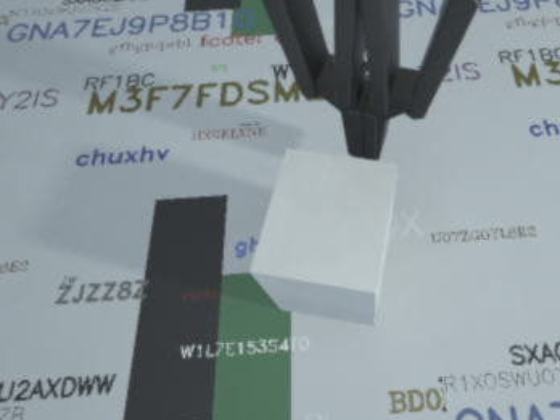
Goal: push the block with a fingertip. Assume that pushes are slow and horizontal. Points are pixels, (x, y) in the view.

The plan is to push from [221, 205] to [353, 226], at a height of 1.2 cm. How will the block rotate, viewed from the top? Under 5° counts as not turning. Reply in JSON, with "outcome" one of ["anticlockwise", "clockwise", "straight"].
{"outcome": "clockwise"}
